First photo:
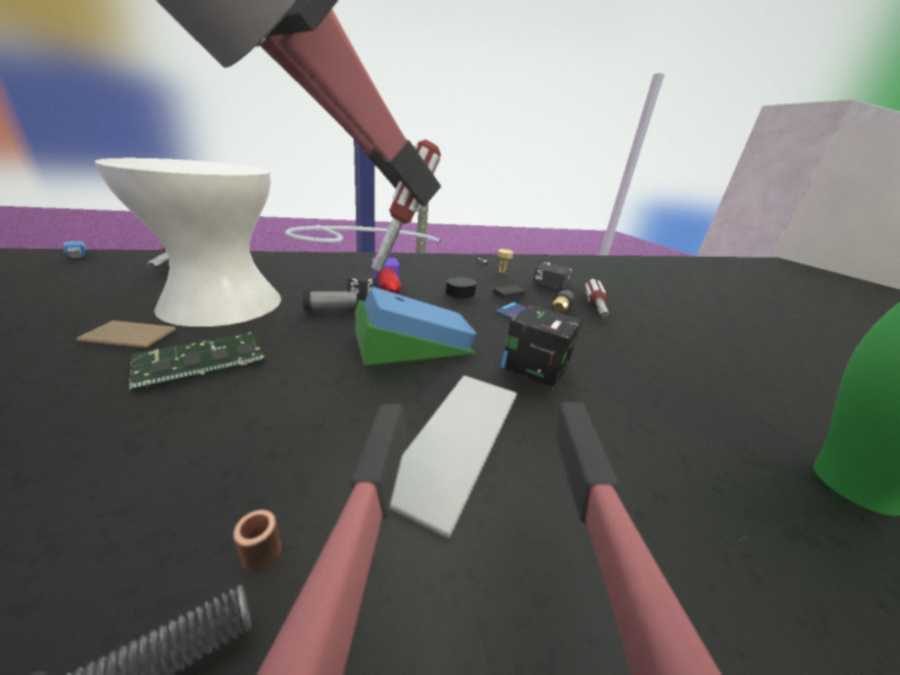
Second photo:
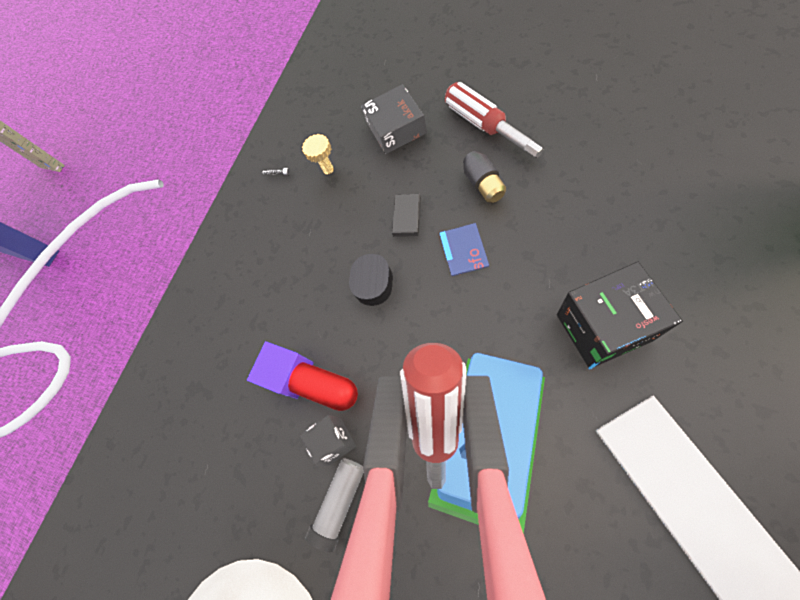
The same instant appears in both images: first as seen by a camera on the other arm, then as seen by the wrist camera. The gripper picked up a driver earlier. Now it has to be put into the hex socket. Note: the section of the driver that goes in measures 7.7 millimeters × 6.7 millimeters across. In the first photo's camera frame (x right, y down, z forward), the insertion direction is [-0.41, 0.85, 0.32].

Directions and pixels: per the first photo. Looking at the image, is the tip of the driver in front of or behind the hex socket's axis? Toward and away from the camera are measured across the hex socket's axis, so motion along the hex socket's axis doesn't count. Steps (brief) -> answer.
The first photo: tip at (376, 269), hex socket at (399, 299)
The second photo: tip at (436, 481), hex socket at (467, 451)
Let g be the gap along the axis, d the offset away from the first photo's camera, and s the offset to the right in the first photo
s ≈ -22.1 mm
In the first photo it looks 12.5 mm out along the axis: 0.96 g + 0.28 d + 0.01 s = 12.5
In the second photo it looks -11.0 mm across the axis (right is positive): -0.92 d + 0.4 s = -11.0
Solving: g = 12.6 mm, d = 2.3 mm
Answer: Behind
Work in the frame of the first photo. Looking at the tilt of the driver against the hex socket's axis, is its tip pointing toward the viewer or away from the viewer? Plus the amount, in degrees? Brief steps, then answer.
If it were straight, the driver would be seen about 76° from end-on
It's seen about 78° from end-on
Its tail end leans 78 - 76 = 2° away from the viewer, so its tip points toward the viewer
Answer: Toward, 2°
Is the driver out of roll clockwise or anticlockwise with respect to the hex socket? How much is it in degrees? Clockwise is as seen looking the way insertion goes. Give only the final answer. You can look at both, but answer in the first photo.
Anticlockwise, 17°
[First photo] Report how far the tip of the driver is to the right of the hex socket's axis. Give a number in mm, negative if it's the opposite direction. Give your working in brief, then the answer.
Tip at (376, 269), hex socket at (399, 299)
Gap along the axis ≈ 12.6 mm
Pushed straight in, it lands at (370, 286)
Its miss has a component of 32.3 px to the left
Scale that way ≈ 1.46 px/mm
Offset = 32.3 / 1.46 = 22.1 mm
Answer: -22.1
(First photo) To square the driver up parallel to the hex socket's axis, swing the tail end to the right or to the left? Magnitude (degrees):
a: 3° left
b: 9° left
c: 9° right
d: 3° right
a
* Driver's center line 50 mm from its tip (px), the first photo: (407, 200)
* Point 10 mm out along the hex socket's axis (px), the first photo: (405, 286)
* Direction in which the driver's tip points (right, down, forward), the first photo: [-0.45, 0.85, 0.28]
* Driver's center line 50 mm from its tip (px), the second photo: (434, 424)
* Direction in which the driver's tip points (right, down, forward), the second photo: [0.08, 0.69, 0.72]
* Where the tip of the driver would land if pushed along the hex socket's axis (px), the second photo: (437, 489)
